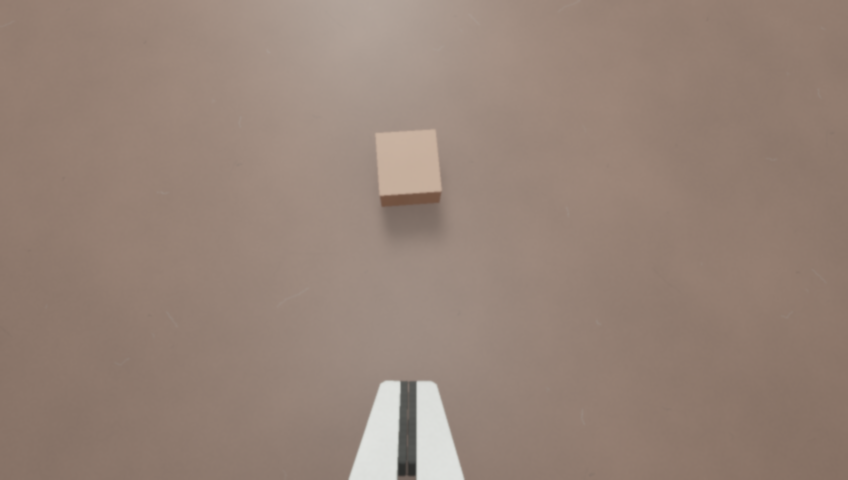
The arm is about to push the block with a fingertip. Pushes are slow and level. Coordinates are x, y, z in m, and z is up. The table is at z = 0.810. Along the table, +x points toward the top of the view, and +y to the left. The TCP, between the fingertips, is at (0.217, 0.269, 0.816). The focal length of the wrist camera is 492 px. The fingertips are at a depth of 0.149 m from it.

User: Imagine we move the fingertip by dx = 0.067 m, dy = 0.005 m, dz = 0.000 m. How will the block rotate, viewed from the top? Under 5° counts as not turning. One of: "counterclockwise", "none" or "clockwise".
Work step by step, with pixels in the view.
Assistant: The push goes from (408, 387) to (394, 179).
In the view, it goes mostly up.
The center of mass is at (408, 168).
The push's line passes left of the center of mass.
Pushing up, left of the center of mass, turns it clockwise.
Answer: clockwise
